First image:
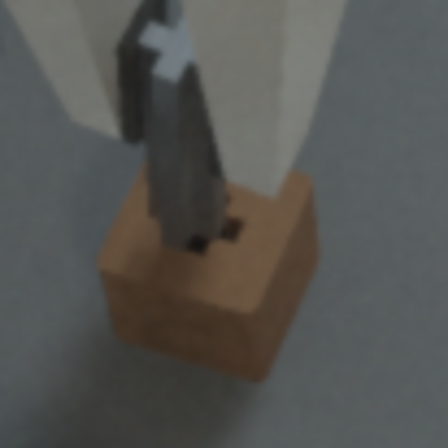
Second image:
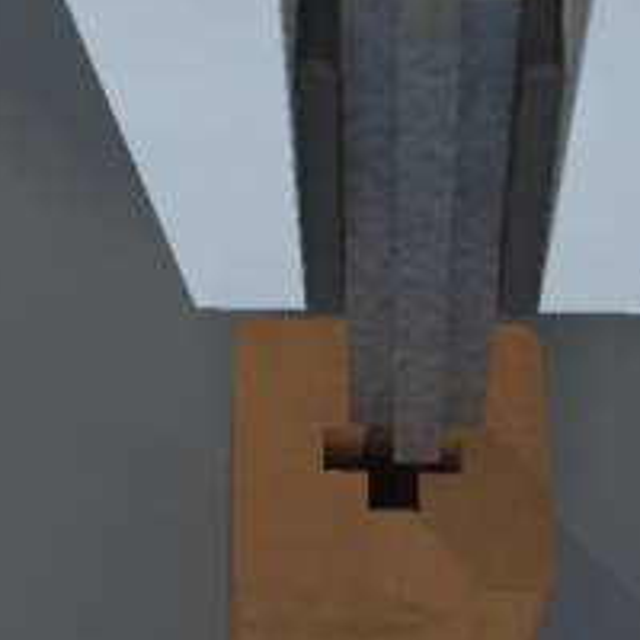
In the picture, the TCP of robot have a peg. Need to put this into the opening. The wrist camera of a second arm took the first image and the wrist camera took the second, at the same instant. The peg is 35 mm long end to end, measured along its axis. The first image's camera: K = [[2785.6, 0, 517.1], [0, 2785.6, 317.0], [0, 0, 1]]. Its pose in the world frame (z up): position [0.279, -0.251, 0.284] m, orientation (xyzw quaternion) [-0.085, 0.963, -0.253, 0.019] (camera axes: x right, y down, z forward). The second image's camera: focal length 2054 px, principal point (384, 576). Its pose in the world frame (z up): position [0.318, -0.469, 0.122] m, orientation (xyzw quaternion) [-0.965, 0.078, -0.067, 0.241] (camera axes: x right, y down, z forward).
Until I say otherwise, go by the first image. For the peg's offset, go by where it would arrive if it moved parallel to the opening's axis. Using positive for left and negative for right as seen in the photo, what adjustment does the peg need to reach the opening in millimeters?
-2.0 mm
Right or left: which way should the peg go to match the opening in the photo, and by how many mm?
Right, 2.0 mm
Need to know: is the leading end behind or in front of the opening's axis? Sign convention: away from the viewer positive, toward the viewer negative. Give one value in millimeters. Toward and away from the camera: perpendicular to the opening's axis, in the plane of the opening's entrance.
-0.8
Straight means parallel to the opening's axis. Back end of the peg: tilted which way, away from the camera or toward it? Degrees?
Toward the camera, 2.8°
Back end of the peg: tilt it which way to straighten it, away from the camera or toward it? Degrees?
Away from the camera, 2.8°
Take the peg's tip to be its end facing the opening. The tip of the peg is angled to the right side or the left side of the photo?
It is angled to the left side.
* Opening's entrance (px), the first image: (205, 221)
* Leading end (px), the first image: (187, 219)
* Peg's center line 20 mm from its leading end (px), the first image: (184, 125)
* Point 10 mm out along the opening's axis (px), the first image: (197, 173)
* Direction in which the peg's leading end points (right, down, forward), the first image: [-0.09, 0.46, 0.88]
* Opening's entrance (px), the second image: (392, 450)
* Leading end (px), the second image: (416, 405)
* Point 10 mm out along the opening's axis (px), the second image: (409, 357)
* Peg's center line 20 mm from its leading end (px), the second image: (423, 192)
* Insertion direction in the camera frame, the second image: [-0.09, 0.47, 0.88]
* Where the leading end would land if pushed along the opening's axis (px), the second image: (412, 426)
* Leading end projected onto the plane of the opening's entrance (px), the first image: (189, 230)
